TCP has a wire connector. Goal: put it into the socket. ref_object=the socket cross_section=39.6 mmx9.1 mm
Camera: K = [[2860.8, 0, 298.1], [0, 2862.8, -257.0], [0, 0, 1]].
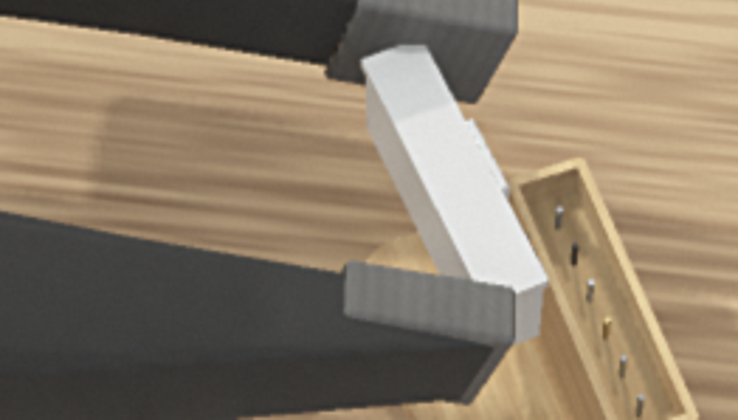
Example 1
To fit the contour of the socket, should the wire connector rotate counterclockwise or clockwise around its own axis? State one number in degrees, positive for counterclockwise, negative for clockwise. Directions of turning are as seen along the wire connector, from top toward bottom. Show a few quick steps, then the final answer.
Across its bottom, its midline runs from (422, 240) to (478, 218)
Matched to the socket, that would run from (421, 238) to (479, 220)
So it's rolled about 5° counterclockwise
=> -5

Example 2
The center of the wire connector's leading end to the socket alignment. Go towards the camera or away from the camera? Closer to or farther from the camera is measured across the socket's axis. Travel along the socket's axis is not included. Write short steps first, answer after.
Bottom at (450, 229), socket at (600, 296)
Gap along the axis ≈ 2.1 mm
Pushed straight in, it lands at (450, 236)
Its miss has a component of 45.5 px away from the camera
Scale that way ≈ 6.5 px/mm
Offset = 45.5 / 6.5 = 7.0 mm
=> towards

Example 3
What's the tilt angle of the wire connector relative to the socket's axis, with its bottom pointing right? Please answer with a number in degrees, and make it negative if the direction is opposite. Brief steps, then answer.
Bottom at (450, 229)
10 mm back along its center line: (451, 194)
If it were straight, that would be at (451, 194)
The difference has a component of 0.0 px right
At about 7.36 px/mm, that's 0.0 / 7.36 = 0.0 mm
Its top leans asin(0.0 / 10) = 0° that way
=> 0

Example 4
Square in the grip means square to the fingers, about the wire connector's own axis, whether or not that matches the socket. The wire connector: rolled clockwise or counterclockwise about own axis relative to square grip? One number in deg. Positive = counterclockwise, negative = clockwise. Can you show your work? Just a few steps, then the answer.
Across its bottom, its midline runs from (422, 240) to (478, 218)
Square in the fingers, that would run from (419, 228) to (481, 230)
So it's rolled about 26° counterclockwise
=> 26

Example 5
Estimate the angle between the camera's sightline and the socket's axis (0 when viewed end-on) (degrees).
27°

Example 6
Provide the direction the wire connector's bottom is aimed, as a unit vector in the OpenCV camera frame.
[0.03, 0.61, 0.79]
